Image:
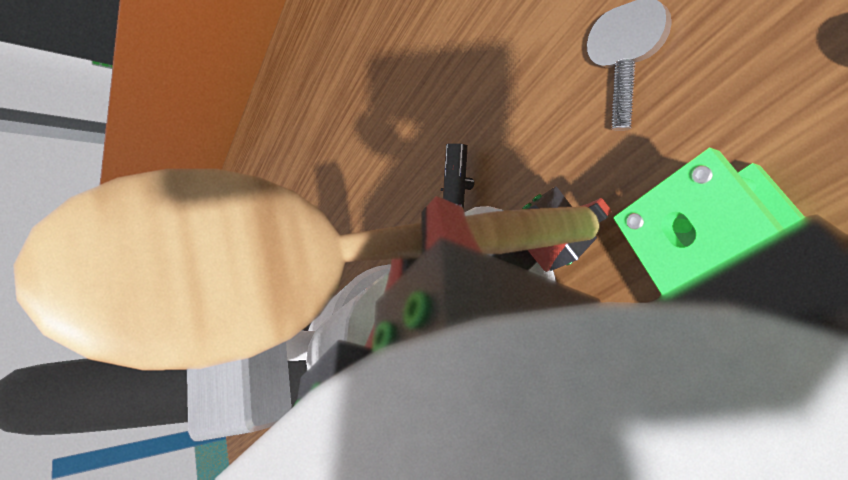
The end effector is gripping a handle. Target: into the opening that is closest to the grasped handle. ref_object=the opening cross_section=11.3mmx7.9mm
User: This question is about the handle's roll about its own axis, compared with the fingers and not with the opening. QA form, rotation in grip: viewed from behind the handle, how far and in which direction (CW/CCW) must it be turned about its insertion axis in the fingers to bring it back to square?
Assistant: 17.6° CCW
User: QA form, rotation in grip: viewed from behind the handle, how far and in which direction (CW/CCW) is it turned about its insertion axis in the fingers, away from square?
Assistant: 17.6° CW
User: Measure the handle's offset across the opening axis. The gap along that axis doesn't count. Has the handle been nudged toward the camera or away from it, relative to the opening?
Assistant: Away from it
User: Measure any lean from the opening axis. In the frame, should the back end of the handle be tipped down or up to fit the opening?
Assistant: up
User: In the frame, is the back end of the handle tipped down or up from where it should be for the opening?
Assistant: down
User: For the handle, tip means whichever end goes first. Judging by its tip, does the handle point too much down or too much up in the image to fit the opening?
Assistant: up
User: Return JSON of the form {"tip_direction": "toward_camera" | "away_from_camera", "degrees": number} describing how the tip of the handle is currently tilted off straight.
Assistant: {"tip_direction": "away_from_camera", "degrees": 4.6}
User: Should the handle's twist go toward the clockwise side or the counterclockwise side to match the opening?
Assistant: counterclockwise
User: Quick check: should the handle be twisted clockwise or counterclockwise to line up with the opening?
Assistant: counterclockwise
